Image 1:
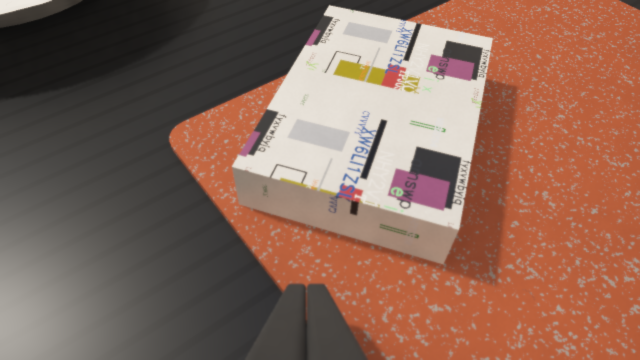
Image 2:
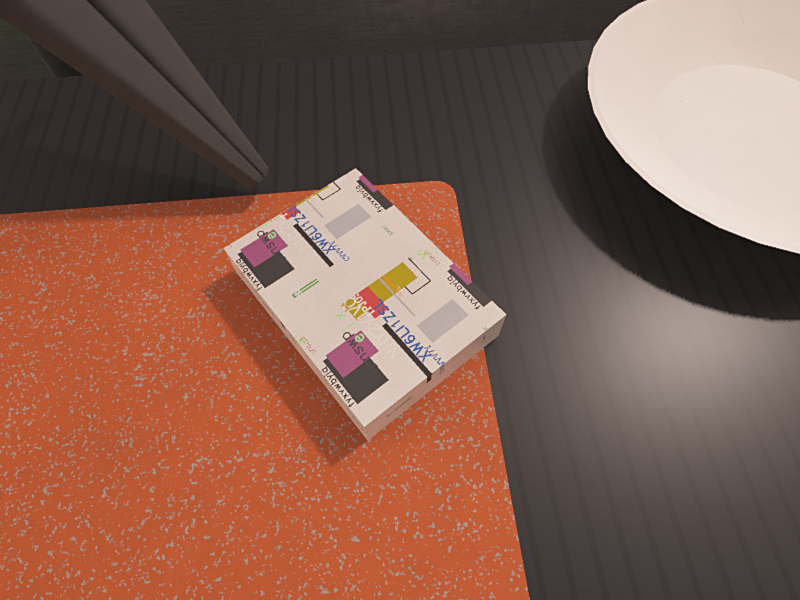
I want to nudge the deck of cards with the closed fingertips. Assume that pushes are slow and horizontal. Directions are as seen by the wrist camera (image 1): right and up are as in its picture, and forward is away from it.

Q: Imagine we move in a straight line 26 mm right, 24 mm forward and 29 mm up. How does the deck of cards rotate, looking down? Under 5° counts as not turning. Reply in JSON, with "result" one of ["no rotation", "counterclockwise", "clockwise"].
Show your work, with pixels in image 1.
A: The push goes from [306, 302] to [390, 191].
In image 1, it goes mostly up.
The center of mass is at [377, 113].
The push's line passes right of the center of mass.
Pushing up, right of the center of mass, turns it counterclockwise.
Answer: {"result": "counterclockwise"}
